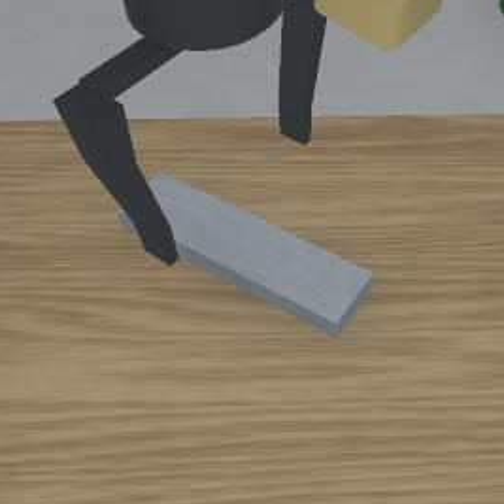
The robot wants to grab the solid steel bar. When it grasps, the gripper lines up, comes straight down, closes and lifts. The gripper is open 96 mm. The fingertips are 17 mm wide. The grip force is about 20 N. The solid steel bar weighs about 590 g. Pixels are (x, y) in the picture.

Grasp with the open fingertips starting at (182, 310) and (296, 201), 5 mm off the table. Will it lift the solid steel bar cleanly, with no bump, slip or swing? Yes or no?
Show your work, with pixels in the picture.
Way in: clear.
The fingers overlap it by 9 mm from their tips.
Width at the pads: 38 mm
Once gripped, the pads press on it head-on.
Weight: about 590 g
Center of mass: (243, 249), 0 mm horizontally from the middle of where it's gripped
The pads can hold that.
Answer: Yes
